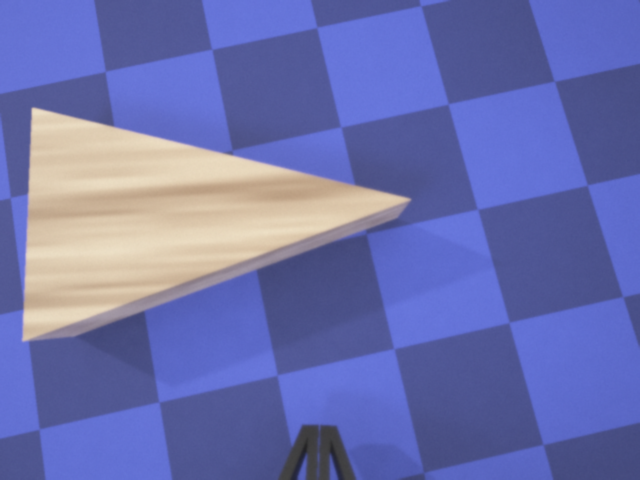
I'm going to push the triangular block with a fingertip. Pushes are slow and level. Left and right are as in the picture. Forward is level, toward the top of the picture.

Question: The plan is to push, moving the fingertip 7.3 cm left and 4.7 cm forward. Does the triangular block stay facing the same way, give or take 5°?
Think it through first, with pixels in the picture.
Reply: The push goes from (319, 431) to (59, 253).
In the picture, it goes mostly left.
The center of mass is at (170, 221).
The push's line passes below the center of mass.
Pushing left, below the center of mass, turns it clockwise.
Answer: No.

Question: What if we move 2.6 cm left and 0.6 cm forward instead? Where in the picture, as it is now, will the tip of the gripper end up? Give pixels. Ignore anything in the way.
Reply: (221, 407)

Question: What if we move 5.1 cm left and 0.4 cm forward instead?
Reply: (127, 416)
